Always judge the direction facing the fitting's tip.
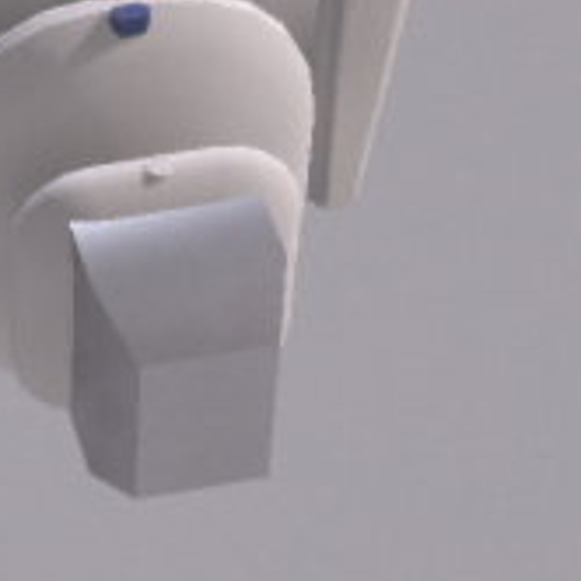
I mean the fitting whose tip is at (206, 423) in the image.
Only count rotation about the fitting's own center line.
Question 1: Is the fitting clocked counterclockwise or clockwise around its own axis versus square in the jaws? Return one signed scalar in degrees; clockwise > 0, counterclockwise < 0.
-8.1
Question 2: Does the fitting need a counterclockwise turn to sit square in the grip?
no
